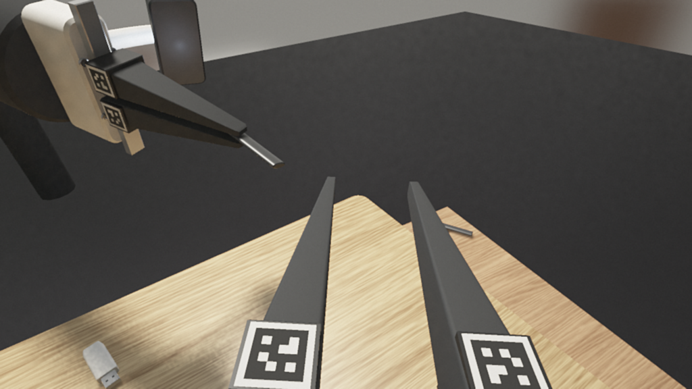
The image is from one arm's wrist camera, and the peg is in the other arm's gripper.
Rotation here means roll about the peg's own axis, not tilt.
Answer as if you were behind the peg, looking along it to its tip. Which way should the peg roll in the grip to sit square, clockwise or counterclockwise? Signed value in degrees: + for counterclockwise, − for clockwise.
-20

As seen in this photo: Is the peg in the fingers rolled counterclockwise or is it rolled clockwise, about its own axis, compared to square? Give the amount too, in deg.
Clockwise, 20 degrees

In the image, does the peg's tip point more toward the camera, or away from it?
Toward
